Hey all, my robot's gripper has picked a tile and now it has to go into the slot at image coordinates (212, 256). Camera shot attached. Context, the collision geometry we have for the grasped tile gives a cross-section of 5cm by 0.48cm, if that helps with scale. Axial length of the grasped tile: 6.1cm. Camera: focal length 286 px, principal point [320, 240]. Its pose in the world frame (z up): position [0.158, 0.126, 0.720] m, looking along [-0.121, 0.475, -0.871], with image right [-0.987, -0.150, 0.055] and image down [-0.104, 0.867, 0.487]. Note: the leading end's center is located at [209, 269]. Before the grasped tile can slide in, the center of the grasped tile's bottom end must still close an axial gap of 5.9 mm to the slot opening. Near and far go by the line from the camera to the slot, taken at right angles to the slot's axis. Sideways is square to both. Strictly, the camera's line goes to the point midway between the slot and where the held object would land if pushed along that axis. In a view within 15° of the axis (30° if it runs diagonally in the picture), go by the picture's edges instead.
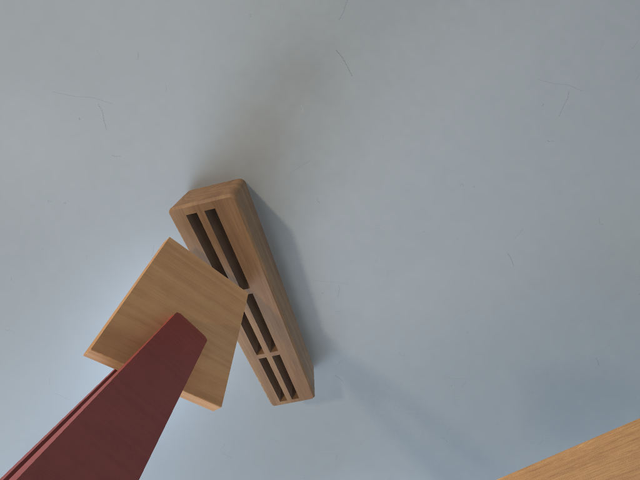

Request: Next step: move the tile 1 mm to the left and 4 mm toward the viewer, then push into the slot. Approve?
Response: Not yet. Tilt the tile's tail end 6° toward the viewer, pivoting on its leading end. Turn it 27° clockwise, as seen from its tail end. Then make that move, and push it straight in.

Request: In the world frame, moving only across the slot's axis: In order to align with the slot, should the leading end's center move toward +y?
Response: no

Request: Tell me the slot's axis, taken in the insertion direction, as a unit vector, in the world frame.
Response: [0.00, 0.00, -1.00]

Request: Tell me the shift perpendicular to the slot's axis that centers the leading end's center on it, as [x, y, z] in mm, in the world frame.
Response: [-0.1, -4.1, 0.0]

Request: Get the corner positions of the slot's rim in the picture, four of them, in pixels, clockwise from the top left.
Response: [185, 215], [196, 212], [234, 291], [225, 293]

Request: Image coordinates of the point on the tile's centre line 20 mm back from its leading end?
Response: [197, 297]

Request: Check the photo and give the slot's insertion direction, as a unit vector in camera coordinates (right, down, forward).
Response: [-0.06, -0.49, 0.87]

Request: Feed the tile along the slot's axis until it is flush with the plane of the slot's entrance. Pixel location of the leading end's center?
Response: [212, 262]

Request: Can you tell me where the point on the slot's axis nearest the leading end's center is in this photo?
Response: [209, 262]

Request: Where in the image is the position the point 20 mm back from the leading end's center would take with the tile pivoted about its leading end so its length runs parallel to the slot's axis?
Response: [196, 294]

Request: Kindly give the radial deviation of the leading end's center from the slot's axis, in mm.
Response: 4

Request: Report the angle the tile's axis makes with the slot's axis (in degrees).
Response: 6
